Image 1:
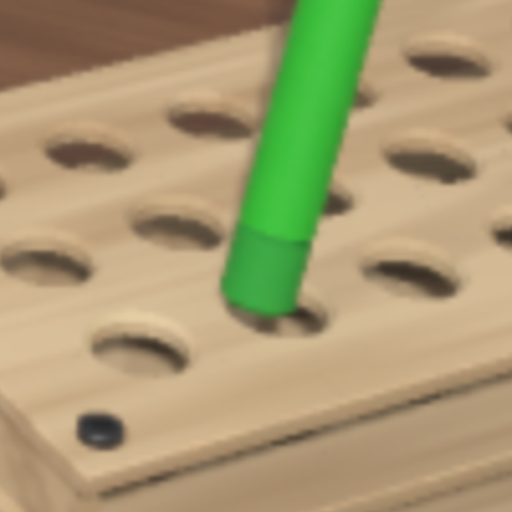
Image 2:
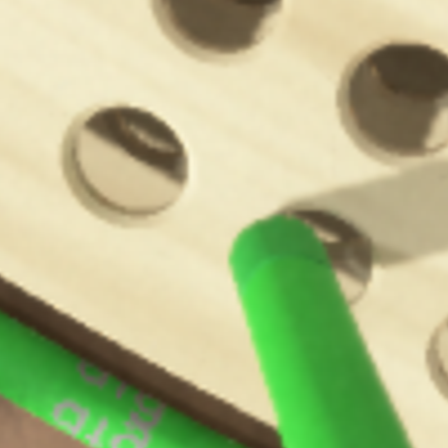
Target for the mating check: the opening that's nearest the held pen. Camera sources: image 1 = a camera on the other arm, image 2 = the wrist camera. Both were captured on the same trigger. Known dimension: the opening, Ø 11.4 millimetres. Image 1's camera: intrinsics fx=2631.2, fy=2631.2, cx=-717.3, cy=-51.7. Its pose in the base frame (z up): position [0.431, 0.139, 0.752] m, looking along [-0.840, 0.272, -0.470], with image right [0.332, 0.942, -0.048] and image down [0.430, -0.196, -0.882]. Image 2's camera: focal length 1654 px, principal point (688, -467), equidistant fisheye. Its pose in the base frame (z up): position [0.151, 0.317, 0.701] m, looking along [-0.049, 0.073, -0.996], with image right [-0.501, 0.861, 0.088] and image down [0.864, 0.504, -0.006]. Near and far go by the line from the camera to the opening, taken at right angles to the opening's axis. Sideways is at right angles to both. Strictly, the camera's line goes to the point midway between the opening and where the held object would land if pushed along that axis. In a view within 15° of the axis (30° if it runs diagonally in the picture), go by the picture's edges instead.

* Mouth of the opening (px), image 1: (279, 305)

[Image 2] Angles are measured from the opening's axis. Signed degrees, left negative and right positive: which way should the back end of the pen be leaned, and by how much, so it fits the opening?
-16°
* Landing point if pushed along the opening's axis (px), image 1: (253, 312)
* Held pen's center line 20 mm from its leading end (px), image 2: (311, 353)
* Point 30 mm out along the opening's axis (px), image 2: (264, 424)
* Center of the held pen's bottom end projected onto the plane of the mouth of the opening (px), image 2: (277, 249)

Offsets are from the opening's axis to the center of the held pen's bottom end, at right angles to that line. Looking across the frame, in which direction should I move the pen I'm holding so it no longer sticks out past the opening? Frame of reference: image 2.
To the right.

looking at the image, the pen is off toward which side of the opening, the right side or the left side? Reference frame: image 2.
the left side
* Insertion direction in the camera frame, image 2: [-0.09, 0.01, 1.00]
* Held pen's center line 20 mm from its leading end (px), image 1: (297, 151)
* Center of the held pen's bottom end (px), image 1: (254, 304)
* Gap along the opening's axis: 1.2 mm
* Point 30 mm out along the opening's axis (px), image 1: (312, 94)

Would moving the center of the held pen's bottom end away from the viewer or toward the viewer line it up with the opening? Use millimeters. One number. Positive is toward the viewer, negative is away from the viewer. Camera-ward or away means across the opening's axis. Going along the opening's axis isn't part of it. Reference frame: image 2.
-0.6

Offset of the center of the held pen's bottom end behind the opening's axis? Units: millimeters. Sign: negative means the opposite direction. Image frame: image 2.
-0.6
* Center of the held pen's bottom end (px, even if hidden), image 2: (275, 254)
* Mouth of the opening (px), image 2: (311, 267)

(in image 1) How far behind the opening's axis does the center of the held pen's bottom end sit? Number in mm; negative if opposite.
-2.5
